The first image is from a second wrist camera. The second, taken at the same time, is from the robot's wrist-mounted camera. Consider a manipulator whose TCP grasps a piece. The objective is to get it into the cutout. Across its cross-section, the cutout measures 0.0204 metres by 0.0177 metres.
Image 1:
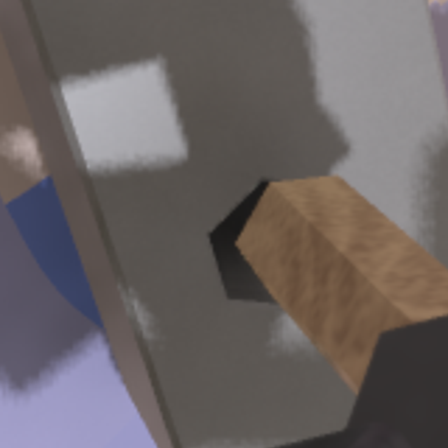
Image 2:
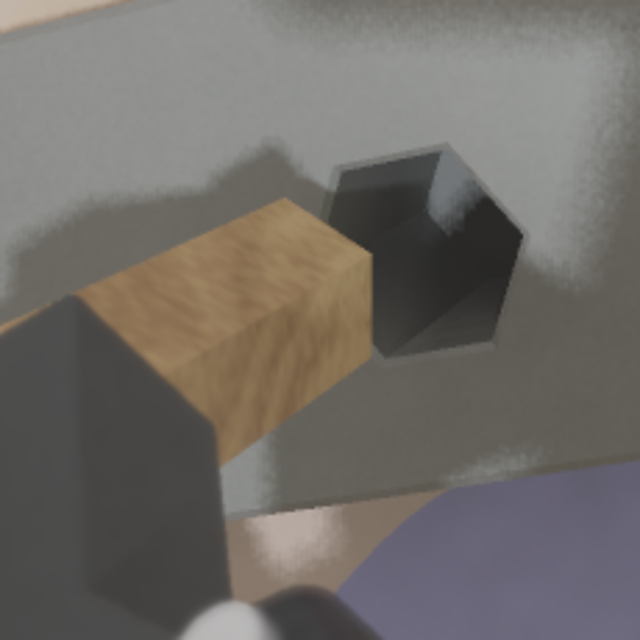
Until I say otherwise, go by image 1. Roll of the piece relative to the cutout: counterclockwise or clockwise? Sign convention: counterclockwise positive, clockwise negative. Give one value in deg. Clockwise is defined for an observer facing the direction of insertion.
+16.4
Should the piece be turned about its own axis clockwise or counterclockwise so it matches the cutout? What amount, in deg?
clockwise, 16.4°
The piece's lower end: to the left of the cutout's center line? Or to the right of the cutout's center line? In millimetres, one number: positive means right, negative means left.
-0.8
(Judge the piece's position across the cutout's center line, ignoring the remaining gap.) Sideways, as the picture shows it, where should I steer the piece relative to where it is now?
Further right
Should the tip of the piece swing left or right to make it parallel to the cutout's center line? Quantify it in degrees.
left, 0.3°
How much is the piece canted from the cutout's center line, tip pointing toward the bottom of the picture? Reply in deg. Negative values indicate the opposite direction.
+1.3
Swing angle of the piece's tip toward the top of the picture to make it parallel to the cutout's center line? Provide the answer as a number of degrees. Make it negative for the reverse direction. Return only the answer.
+1.3
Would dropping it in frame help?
Yes
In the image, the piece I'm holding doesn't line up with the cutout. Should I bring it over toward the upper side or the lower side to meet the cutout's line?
lower
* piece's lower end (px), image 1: (304, 234)
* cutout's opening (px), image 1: (281, 246)
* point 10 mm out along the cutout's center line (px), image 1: (306, 273)
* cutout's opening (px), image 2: (414, 256)
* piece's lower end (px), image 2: (286, 299)
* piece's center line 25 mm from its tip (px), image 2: (170, 366)
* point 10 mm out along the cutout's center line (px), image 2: (382, 277)
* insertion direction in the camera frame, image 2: [0.35, -0.09, 0.93]
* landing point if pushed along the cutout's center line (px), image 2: (336, 269)
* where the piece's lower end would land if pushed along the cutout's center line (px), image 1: (269, 198)
